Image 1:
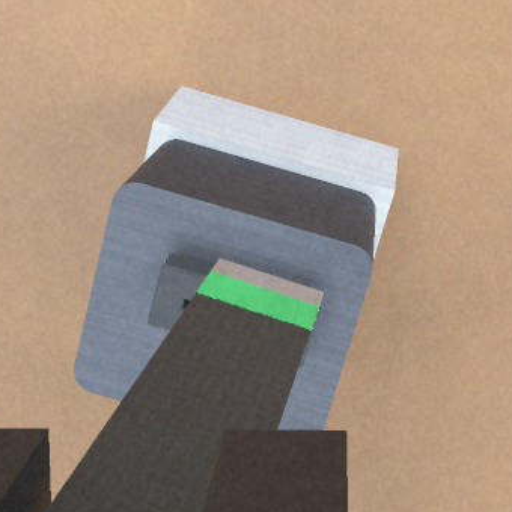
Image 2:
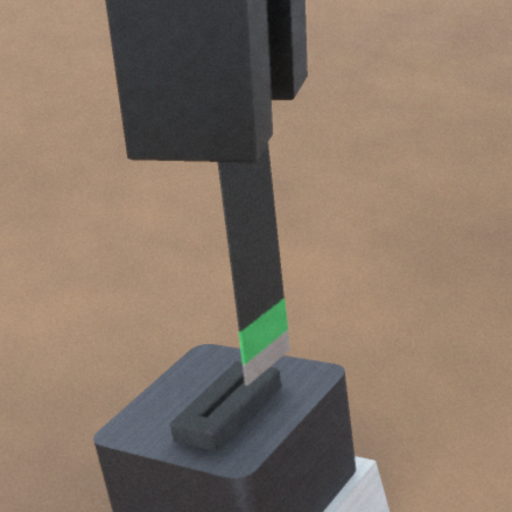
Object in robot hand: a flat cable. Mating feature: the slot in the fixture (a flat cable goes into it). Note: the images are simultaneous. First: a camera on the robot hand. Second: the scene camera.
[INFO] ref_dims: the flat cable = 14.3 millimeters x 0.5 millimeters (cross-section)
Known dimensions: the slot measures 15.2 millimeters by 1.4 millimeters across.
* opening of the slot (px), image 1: [232, 318]
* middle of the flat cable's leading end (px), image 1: [271, 276]
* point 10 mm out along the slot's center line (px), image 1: [217, 354]
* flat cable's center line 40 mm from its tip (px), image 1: [167, 482]
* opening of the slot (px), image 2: [225, 394]
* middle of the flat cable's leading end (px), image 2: [268, 366]
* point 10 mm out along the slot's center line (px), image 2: [216, 349]
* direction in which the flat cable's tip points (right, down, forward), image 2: [0.18, 0.87, 0.46]
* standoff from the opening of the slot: 10.8 mm
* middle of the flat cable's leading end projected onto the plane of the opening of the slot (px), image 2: [276, 418]
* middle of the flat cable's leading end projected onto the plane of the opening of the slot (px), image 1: [282, 243]
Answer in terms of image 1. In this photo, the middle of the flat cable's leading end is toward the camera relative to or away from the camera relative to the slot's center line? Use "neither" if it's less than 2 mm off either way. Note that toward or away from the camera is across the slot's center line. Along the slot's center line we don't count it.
toward
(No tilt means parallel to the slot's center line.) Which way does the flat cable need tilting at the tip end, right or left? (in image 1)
Left
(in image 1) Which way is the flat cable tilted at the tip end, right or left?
Right
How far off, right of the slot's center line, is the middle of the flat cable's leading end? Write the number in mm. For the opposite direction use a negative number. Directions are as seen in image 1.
3.1
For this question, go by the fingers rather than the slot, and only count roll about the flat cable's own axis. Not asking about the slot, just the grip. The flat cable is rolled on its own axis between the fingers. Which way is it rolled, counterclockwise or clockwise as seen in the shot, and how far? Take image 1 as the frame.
Clockwise, 15°
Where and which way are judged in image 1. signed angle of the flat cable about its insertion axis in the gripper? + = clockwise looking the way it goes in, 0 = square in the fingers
+15°
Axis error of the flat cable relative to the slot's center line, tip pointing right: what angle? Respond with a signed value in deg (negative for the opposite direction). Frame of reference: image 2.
-2
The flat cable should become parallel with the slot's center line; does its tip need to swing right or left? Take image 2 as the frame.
right
